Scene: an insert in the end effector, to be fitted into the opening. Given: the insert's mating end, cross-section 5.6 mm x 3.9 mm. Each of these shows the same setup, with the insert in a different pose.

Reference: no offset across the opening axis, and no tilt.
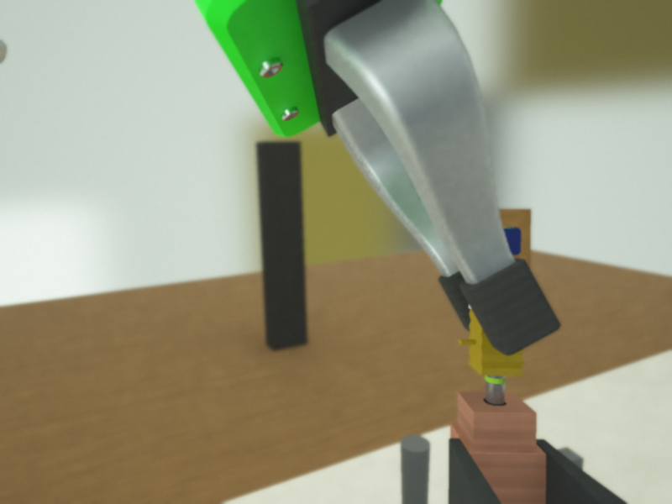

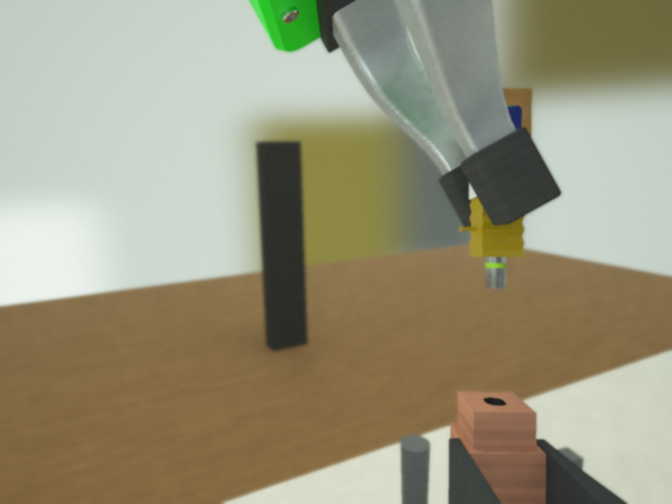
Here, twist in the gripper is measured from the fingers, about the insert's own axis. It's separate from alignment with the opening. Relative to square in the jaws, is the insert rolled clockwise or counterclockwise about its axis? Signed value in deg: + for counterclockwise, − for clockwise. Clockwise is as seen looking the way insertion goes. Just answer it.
0
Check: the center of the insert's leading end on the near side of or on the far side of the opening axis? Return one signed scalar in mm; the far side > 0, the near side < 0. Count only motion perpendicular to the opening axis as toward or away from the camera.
0.2
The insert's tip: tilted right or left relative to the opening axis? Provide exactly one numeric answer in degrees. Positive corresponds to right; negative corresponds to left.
0
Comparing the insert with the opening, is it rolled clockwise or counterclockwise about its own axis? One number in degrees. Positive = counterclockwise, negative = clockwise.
0

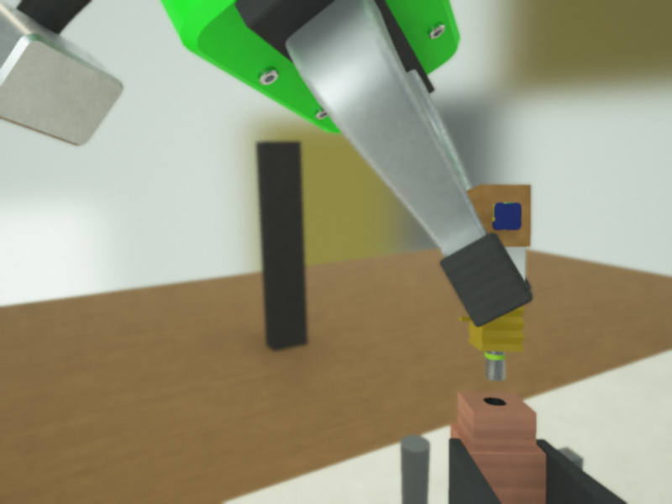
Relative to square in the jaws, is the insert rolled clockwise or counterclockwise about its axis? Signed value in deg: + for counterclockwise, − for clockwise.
21
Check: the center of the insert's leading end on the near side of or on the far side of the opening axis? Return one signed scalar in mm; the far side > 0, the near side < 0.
0.2
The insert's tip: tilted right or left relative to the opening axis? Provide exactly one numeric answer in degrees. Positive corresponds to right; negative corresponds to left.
0
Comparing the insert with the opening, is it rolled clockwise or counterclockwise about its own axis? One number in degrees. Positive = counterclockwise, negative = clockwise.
1

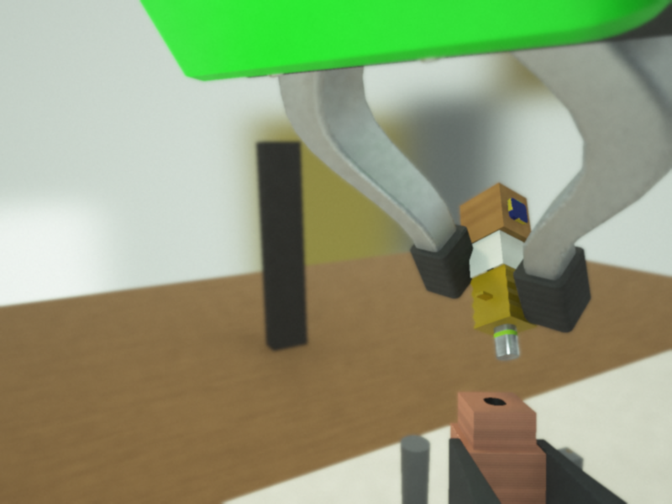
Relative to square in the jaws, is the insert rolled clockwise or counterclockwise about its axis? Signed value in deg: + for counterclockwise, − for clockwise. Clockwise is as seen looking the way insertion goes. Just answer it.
-20
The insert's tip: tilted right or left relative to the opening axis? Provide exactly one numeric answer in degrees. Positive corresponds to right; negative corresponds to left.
5
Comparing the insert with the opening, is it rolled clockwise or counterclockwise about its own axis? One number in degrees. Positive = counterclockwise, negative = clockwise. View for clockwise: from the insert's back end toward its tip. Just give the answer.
33

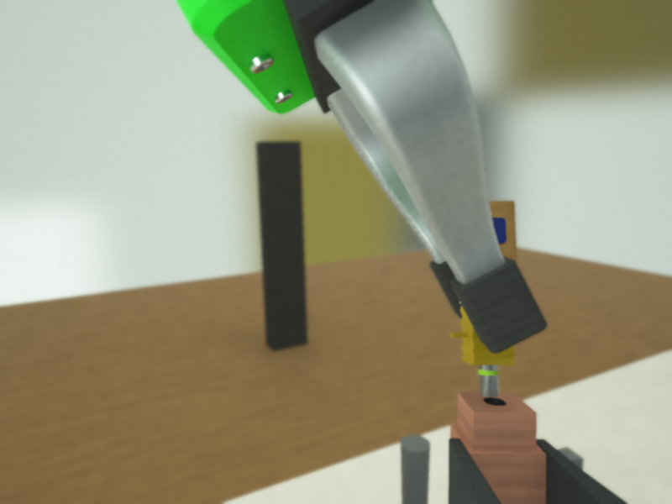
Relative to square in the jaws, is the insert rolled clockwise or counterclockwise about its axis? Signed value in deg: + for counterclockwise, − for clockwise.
0
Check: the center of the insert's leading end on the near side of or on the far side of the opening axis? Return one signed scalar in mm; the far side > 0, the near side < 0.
-1.6
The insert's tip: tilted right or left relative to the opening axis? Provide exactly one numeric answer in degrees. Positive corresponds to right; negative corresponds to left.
3
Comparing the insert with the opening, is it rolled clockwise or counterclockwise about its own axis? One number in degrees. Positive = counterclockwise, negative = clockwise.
0

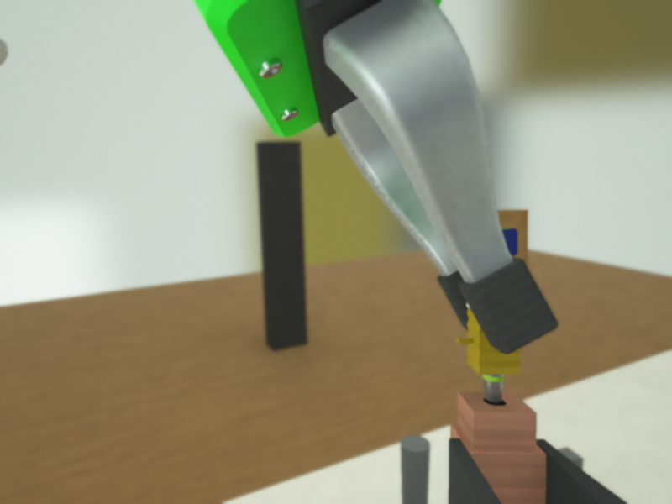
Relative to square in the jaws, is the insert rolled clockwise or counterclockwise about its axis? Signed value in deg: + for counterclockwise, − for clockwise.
0
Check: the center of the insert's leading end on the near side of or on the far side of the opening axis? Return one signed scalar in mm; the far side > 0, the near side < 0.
1.9
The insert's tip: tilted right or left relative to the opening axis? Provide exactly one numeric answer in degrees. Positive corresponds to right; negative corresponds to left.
0
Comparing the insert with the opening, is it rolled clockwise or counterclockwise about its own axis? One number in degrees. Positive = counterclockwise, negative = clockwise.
0

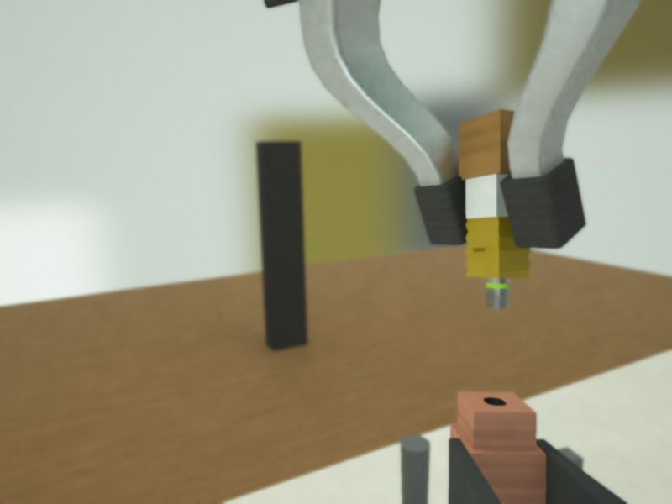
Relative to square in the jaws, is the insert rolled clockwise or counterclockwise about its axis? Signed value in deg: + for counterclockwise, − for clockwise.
-13
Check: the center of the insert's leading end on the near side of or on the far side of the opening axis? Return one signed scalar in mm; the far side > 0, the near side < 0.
1.3
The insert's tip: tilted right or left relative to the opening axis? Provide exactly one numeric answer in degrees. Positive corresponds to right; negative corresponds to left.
1
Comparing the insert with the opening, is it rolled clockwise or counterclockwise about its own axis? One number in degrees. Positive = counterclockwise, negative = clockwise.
26

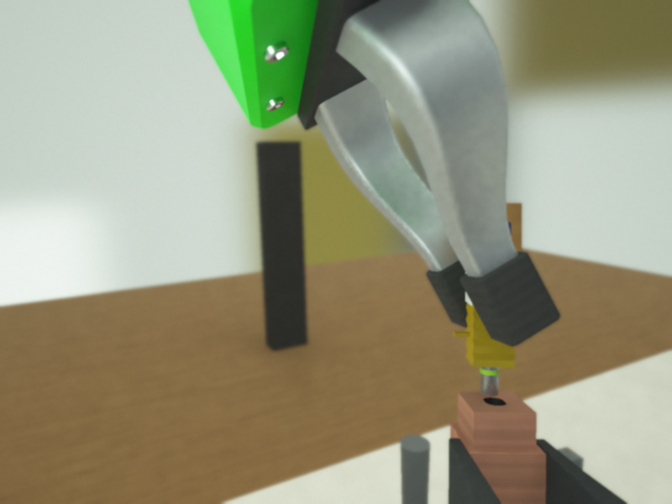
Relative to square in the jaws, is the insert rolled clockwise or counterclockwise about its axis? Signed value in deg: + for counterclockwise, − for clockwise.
-14
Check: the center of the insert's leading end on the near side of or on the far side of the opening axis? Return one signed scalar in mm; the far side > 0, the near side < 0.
1.4
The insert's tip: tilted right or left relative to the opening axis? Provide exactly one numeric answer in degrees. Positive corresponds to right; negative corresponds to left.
0
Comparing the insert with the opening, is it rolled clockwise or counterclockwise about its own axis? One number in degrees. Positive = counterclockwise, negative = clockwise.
-6
